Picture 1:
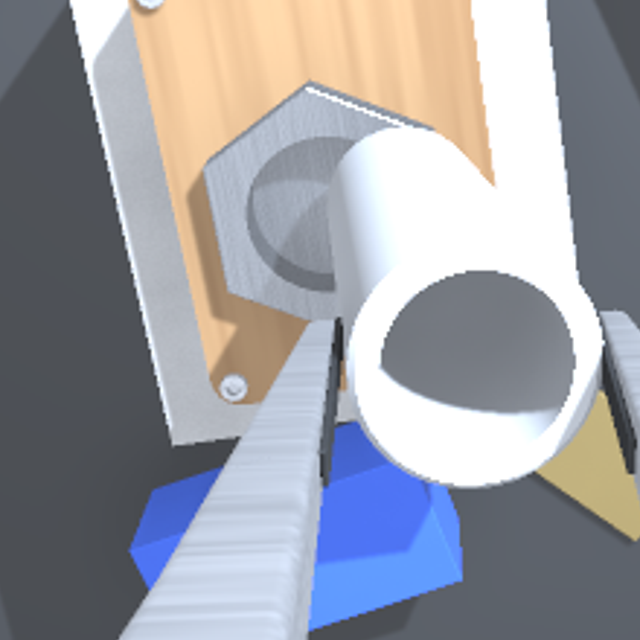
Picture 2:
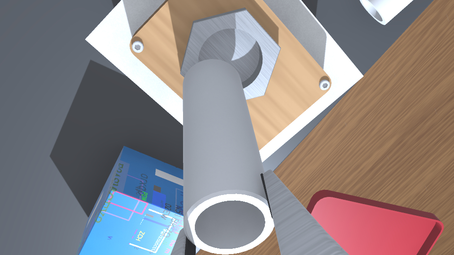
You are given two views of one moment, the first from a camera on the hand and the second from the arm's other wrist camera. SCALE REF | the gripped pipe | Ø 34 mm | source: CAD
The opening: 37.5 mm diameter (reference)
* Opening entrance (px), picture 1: (329, 215)
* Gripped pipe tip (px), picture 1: (403, 202)
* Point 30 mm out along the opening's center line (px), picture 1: (318, 267)
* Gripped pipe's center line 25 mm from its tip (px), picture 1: (415, 227)
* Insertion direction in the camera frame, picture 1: [-0.04, -0.26, 0.96]
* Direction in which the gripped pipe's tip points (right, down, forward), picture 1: [-0.14, -0.13, 0.98]
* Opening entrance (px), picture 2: (230, 61)
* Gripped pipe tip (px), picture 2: (212, 85)
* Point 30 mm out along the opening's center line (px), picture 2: (237, 76)
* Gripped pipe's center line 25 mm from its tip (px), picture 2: (215, 108)
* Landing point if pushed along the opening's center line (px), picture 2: (211, 83)
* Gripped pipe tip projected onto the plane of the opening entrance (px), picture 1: (403, 196)
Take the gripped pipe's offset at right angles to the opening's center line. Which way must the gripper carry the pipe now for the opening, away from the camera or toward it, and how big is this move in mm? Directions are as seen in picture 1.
Away from the camera, 6.7 mm.
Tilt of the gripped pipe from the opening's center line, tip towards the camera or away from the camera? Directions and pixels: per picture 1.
Away
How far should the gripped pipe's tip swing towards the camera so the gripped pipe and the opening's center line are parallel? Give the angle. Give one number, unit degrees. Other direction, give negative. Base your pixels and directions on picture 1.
+9
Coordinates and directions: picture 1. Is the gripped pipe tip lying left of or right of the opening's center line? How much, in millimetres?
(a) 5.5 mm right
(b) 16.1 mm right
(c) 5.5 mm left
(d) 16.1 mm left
b
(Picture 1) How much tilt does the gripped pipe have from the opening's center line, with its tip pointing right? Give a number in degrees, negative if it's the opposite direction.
-5
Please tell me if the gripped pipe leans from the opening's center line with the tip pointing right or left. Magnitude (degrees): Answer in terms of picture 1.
5 degrees left
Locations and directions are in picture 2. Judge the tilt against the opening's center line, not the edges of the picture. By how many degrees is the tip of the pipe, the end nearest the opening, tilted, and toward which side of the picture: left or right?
3° to the right
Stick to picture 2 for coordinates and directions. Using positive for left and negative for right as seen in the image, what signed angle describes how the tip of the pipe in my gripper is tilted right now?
-3°
